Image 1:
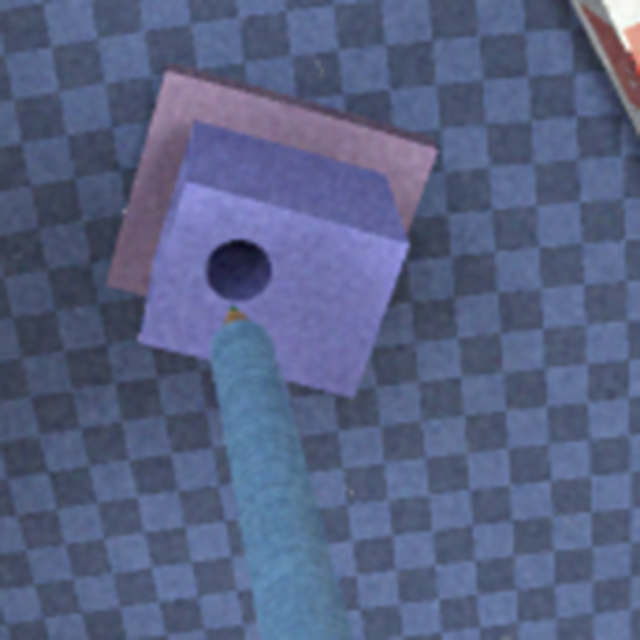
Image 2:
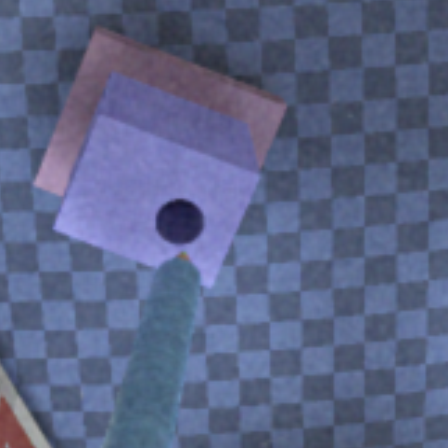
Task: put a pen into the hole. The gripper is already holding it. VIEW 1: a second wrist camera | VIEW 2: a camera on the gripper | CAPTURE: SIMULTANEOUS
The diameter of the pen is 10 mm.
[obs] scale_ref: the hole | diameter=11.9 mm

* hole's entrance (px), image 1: [238, 270]
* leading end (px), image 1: [232, 308]
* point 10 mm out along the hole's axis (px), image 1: [238, 289]
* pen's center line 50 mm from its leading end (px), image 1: [262, 442]
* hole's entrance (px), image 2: [179, 222]
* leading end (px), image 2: [184, 252]
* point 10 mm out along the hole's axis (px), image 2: [180, 236]
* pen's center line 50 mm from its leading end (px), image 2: [162, 342]
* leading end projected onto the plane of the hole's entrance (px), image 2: [183, 222]
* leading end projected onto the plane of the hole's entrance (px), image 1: [233, 270]
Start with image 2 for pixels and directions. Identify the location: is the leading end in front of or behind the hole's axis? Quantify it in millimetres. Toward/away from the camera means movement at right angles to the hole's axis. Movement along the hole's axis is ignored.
0 mm
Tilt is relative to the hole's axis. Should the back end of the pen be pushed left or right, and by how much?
Right, 5°
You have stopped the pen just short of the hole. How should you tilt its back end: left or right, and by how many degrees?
Right, 5°
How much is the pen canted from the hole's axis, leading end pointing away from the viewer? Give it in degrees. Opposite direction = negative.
+2
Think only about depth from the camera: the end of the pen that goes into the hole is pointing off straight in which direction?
Away from the camera
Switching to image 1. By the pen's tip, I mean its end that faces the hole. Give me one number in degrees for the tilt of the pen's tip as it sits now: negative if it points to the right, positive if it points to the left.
+5°
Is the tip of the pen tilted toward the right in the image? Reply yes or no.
no
